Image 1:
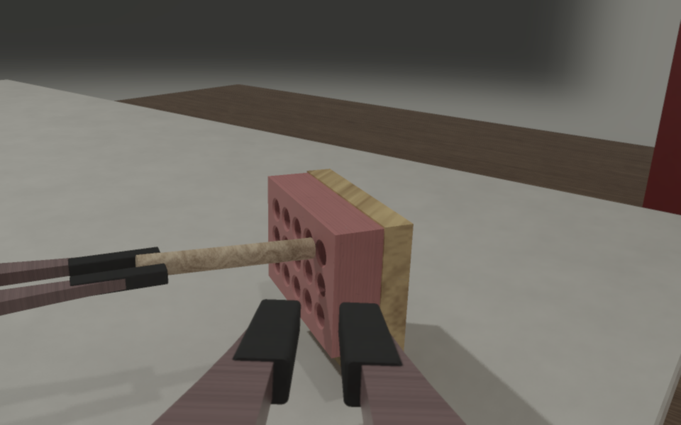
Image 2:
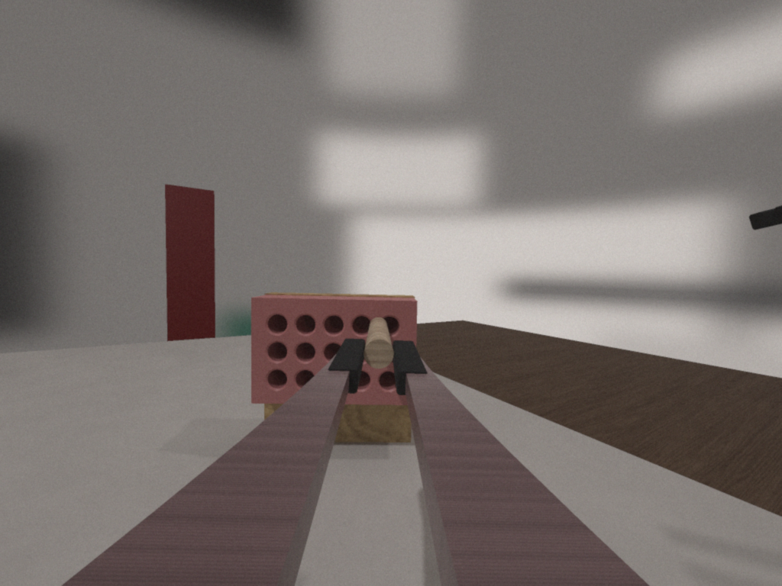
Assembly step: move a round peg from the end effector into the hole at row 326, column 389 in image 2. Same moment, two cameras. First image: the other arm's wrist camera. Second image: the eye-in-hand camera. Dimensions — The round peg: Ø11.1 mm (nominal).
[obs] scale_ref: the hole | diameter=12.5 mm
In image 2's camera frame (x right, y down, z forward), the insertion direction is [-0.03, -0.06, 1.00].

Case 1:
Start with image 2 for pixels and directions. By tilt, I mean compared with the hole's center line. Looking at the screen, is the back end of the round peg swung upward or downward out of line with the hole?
upward
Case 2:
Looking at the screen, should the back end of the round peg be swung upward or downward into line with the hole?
downward
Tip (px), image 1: (311, 248)
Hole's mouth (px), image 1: (320, 253)
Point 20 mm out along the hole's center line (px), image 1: (283, 259)
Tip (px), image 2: (378, 325)
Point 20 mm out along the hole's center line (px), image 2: (390, 331)
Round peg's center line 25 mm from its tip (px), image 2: (378, 331)
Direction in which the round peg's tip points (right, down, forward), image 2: [-0.04, -0.02, 1.00]
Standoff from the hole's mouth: 2.2 mm
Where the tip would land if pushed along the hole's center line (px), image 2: (378, 325)
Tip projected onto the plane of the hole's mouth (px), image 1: (315, 247)
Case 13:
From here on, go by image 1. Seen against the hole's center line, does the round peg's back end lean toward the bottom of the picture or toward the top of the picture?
Up
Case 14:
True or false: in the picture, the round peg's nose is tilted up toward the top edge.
False
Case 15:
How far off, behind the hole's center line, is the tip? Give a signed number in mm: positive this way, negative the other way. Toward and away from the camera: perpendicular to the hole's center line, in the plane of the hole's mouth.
+6.5
